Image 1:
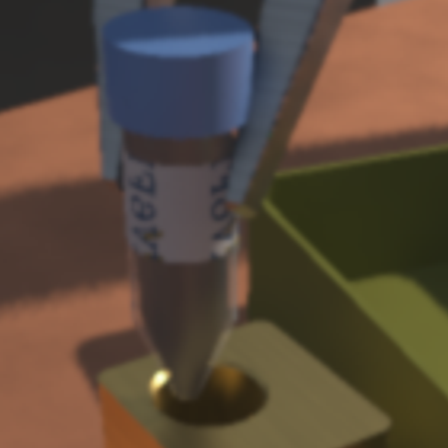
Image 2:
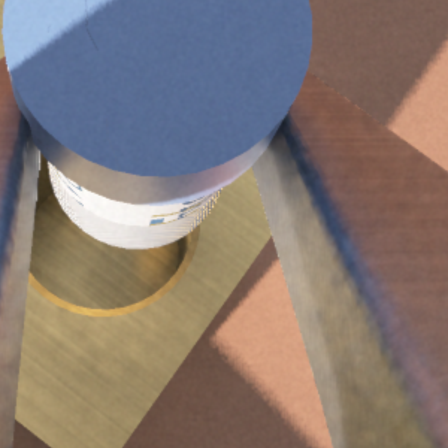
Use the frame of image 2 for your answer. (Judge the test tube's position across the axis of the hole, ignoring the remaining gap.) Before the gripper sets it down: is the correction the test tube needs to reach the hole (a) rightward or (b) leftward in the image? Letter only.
b

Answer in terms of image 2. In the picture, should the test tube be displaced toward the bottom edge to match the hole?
Yes

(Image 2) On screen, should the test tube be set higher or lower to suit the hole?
lower
